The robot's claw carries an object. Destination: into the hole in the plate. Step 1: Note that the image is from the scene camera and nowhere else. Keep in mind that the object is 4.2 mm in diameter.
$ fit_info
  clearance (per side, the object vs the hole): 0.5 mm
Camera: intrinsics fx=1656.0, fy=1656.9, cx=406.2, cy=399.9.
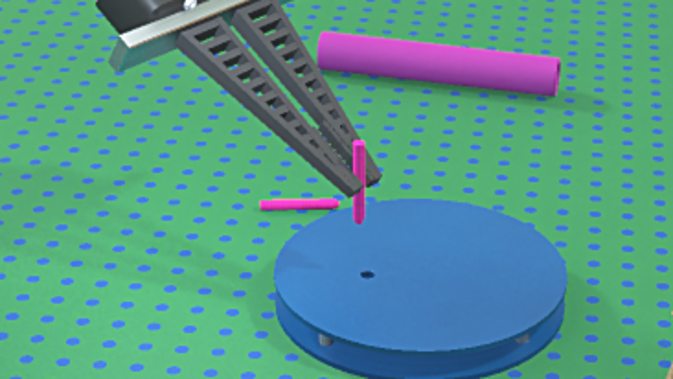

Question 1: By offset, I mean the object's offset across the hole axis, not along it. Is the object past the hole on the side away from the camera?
Yes
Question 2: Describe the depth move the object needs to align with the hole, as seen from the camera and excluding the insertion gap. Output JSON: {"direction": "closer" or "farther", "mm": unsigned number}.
{"direction": "closer", "mm": 2.5}
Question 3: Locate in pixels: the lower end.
[358, 223]
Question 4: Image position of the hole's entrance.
[367, 274]
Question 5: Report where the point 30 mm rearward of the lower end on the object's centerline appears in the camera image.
[358, 147]
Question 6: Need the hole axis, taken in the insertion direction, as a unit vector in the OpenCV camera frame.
[-0.02, 0.81, 0.58]
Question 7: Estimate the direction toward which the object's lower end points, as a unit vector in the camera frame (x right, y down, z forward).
[-0.02, 0.81, 0.58]
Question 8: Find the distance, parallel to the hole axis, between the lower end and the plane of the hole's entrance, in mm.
19.8 mm
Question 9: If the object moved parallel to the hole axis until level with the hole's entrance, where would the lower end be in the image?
[358, 270]
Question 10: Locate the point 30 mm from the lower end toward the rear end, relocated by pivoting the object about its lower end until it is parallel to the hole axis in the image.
[358, 147]
